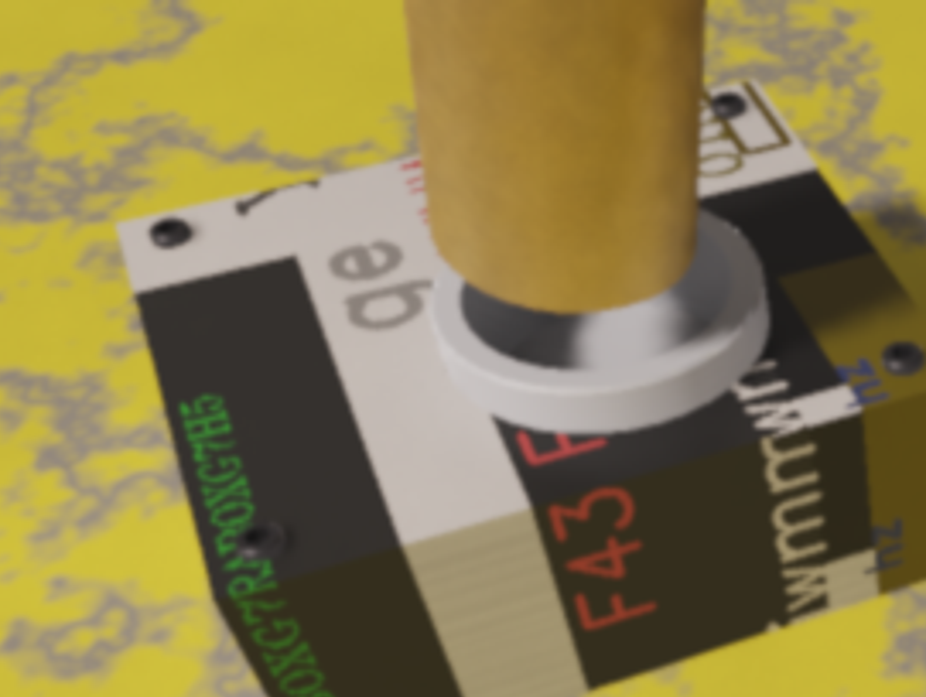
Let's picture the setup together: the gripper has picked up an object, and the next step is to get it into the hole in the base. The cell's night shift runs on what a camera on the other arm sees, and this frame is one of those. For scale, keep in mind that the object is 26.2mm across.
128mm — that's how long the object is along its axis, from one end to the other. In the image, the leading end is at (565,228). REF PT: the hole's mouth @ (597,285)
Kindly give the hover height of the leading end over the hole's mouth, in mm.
9.9 mm
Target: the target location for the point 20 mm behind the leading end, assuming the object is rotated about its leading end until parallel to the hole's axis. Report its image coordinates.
(518,36)
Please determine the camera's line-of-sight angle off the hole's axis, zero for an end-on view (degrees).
56 degrees
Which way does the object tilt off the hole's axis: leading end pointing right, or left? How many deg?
Left, 10 degrees
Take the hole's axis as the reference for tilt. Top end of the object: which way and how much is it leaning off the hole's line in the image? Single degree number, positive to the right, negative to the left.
10°
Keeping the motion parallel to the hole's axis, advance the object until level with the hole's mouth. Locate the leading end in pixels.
(585,310)
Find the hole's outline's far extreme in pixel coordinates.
(579,210)
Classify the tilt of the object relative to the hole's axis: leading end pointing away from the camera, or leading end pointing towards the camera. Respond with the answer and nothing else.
Away
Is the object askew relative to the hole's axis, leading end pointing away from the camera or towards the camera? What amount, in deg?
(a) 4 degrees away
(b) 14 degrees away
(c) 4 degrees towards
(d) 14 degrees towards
a
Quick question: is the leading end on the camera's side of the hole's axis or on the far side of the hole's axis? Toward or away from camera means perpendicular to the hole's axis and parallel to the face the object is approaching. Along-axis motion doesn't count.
Camera's side
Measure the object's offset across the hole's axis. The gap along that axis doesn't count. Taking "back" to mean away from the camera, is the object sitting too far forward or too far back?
too far forward
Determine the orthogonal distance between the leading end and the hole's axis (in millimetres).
4.5 mm
